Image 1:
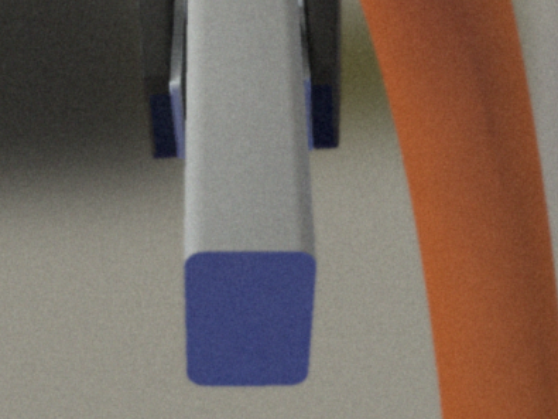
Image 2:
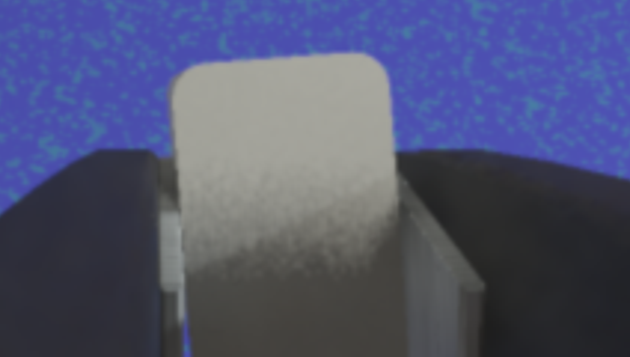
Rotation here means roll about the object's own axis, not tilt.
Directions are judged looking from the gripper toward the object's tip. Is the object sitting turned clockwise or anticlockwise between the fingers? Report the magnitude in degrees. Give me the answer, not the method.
anticlockwise, 4°
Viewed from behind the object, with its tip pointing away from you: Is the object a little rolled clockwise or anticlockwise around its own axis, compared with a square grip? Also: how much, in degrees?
anticlockwise, 4°
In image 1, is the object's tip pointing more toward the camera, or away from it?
toward
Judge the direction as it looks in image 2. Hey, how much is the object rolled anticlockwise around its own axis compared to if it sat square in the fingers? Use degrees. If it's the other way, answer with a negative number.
4
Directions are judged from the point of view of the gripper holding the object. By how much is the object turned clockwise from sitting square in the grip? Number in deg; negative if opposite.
-4
